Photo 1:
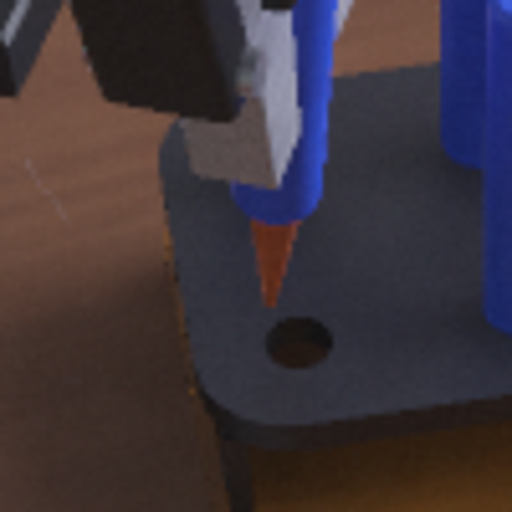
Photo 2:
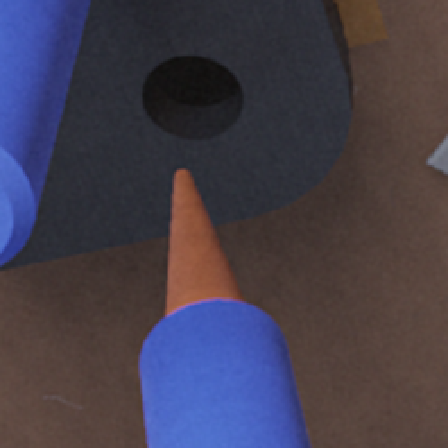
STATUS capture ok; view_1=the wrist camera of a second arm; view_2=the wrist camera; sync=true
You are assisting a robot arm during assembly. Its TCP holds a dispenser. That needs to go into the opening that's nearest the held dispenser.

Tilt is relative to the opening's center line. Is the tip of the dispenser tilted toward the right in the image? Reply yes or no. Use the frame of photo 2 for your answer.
no
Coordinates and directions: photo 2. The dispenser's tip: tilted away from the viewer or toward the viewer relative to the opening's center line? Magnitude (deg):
away, 8.2 degrees
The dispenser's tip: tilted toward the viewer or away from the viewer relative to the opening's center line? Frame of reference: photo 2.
away
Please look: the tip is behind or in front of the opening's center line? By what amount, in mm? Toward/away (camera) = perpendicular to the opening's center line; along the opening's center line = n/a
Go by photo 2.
behind, 3.3 mm
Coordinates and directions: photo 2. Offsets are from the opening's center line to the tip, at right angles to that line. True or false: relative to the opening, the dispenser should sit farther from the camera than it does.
False
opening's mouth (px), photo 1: (298, 342)
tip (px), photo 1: (269, 302)
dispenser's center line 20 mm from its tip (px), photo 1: (274, 213)
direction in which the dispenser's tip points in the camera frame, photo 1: [-0.09, 0.31, 0.95]
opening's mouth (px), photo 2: (192, 98)
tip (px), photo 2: (182, 177)
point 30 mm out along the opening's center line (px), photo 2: (155, 338)
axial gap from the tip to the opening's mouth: 6.6 mm
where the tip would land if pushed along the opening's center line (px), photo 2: (189, 130)
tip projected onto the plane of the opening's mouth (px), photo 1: (273, 338)
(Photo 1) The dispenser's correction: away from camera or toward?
Toward the camera.
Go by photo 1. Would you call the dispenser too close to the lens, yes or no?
No
